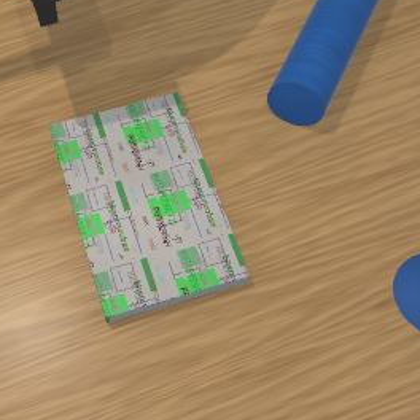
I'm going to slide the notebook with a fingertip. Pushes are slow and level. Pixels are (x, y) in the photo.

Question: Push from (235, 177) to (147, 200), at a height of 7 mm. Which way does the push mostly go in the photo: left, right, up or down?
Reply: left

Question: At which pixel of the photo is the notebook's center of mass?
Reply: (143, 201)

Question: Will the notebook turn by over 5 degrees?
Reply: No
